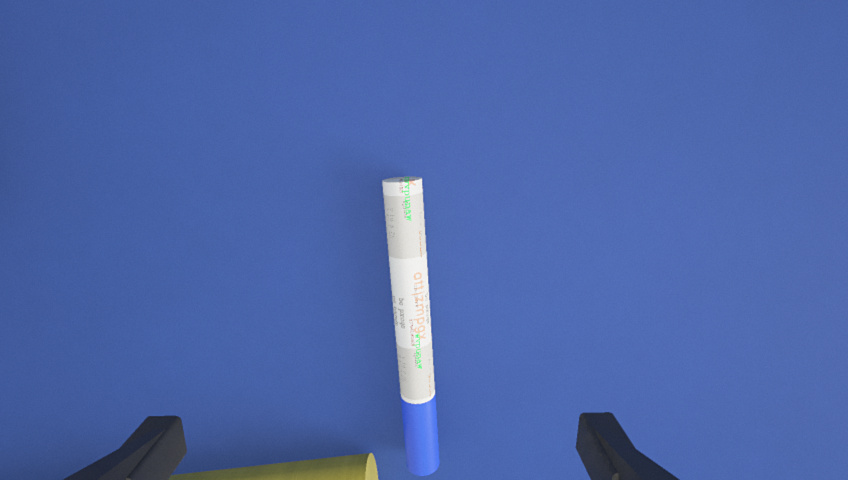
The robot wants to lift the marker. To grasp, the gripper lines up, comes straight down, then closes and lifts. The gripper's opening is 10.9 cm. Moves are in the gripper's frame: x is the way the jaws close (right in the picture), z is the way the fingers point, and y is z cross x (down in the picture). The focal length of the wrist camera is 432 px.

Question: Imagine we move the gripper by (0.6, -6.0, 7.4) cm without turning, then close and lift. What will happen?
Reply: It's held firmly, and lifts cleanly.
